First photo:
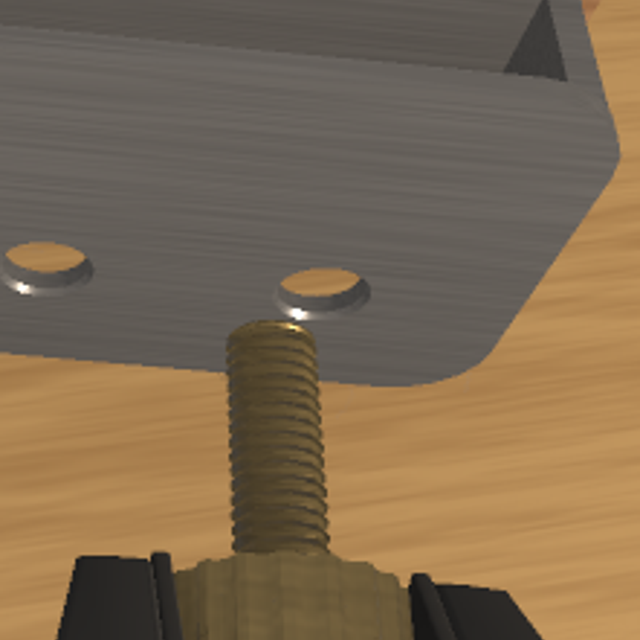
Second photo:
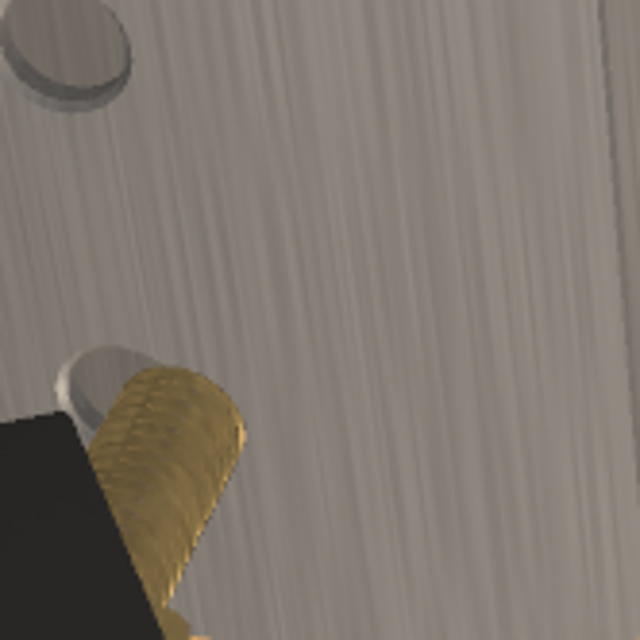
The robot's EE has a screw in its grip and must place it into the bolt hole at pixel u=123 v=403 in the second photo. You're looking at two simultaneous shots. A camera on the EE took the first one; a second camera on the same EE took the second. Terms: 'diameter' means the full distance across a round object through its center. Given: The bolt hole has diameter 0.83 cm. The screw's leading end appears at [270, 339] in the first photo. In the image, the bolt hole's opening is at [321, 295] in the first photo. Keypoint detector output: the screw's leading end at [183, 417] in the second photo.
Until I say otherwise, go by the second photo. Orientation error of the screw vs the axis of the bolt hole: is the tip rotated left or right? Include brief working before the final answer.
Tip at [183, 417]
10 mm back along its center line: [128, 520]
If it were straight, that would be at [134, 522]
The difference has a component of 6.6 px left
At about 18.44 px/mm, that's 6.6 / 18.44 = 0.4 mm
Its tail end leans asin(0.4 / 10) = 2° that way, so its tip points right
Final answer: right
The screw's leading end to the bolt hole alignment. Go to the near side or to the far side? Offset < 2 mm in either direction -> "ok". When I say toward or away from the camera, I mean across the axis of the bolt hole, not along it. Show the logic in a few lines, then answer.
The second photo: tip at [183, 417], bolt hole at [123, 403]
The first photo: tip at [270, 339], bolt hole at [321, 295]
Let g be the gap along the axis, d the offset away from the second photo's camera, and s the offset to the right in the second photo
s ≈ 3.6 mm
In the second photo it looks -1.0 mm out along the axis: 0.66 g + 0.75 d - 0.01 s = -1.0
In the first photo it looks -4.8 mm across the axis (right is positive): 0.7 d + 0.71 s = -4.8
Solving: g = 10.5 mm, d = -10.5 mm
Final answer: far side
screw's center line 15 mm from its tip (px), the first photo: [278, 503]
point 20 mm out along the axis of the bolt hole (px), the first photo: [340, 489]
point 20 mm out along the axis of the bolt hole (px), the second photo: [25, 601]
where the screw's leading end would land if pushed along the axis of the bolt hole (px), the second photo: [228, 320]
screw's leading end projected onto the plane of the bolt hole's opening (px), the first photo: [263, 241]
